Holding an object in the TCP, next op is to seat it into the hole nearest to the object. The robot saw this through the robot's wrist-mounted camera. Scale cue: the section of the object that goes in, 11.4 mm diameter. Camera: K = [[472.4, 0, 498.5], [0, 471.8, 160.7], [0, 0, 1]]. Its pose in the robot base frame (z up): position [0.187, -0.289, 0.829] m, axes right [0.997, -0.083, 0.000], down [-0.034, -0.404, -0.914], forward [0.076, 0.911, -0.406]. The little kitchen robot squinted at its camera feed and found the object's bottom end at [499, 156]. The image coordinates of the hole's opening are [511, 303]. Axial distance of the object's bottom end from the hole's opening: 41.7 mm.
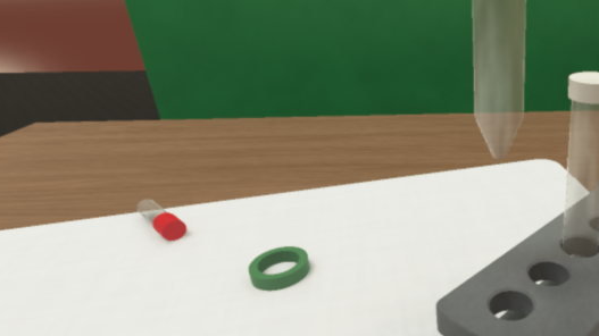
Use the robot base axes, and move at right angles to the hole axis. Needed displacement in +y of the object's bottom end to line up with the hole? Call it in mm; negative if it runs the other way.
-3.8
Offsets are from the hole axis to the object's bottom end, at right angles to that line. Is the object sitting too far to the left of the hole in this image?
Yes
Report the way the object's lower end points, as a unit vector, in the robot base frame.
[0.00, 0.00, -1.00]
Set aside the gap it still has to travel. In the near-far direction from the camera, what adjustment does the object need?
Move it nearer the camera.
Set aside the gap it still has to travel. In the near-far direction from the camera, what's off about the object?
It's too far from the camera.
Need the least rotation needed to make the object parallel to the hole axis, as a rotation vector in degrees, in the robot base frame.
[0, 0, 0]
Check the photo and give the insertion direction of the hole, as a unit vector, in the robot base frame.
[0.00, 0.00, -1.00]
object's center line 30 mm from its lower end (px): [499, 29]
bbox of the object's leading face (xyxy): [493, 154, 505, 159]
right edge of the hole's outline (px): [533, 303]
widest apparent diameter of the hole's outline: 44 px
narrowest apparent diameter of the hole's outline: 30 px
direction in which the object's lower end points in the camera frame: [0.00, 0.91, 0.41]
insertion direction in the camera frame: [0.00, 0.91, 0.41]
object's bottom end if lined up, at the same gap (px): [513, 162]
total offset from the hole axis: 4.8 mm
